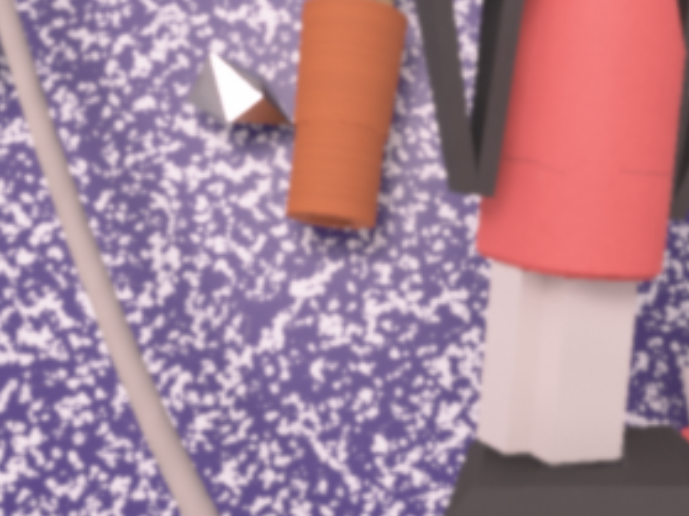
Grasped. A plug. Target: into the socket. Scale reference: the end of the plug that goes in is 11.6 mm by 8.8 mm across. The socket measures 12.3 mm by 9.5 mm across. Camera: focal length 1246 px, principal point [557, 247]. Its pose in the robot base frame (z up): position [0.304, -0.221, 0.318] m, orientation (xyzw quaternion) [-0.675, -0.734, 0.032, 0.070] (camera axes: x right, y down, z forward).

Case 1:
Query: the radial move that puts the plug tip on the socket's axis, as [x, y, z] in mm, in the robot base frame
[-0.7, 2.9, -1.7]

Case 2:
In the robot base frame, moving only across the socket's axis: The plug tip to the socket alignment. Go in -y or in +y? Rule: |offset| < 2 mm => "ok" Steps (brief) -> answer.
Move right ≈ 2.8 mm, along [-0.09, 0.99, 0.06]
Move away from the camera ≈ 2.0 mm, along [-0.23, 0.04, -0.97]
y: 2.8 × 0.99 + 2.0 × 0.04 = 2.9 mm
So: +y

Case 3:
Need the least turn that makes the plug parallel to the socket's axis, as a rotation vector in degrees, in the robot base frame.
[1, -1, 6]

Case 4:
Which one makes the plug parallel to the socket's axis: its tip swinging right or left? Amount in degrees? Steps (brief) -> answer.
Tip at [548, 444]
30 mm back along its center line: [583, 82]
If it were straight, that would be at [544, 81]
The difference has a component of 38.3 px right
At about 12.34 px/mm, that's 38.3 / 12.34 = 3.1 mm
Its rear end leans asin(3.1 / 30) = 6° that way, so its tip points left
So: 6 degrees right

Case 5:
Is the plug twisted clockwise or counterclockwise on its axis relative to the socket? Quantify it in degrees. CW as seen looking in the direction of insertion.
32 degrees counterclockwise

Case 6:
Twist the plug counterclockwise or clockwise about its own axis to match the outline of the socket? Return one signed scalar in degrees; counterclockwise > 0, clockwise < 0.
-32

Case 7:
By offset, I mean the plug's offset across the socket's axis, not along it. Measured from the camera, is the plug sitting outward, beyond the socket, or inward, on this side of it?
Inward

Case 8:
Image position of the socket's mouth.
[582, 448]

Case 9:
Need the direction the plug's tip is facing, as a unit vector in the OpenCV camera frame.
[-0.09, 0.99, 0.10]

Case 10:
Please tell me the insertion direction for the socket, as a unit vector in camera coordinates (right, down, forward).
[0.01, 1.00, 0.08]

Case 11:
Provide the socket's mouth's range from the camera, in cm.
10.7 cm

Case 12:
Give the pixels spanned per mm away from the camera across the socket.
2.9

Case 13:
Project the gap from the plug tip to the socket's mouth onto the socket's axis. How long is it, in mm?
0.9 mm

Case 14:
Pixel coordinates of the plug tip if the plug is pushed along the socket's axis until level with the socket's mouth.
[548, 454]
